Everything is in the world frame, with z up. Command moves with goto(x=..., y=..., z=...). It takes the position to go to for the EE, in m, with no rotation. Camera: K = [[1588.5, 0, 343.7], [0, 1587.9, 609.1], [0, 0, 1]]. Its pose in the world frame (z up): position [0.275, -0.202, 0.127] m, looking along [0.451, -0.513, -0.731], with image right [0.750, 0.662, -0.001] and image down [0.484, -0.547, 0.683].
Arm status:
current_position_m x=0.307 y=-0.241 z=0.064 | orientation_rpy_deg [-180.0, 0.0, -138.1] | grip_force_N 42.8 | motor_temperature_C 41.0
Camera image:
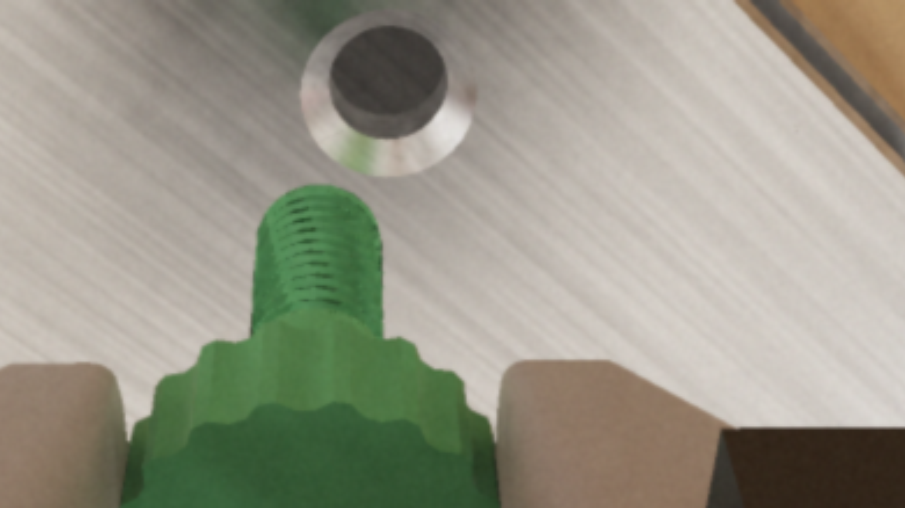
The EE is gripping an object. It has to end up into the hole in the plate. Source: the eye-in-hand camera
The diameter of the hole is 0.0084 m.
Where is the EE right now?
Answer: x=0.307 y=-0.241 z=0.064
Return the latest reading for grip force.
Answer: 42.8 N
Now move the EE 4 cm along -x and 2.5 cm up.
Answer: goto(x=0.267, y=-0.241, z=0.089)
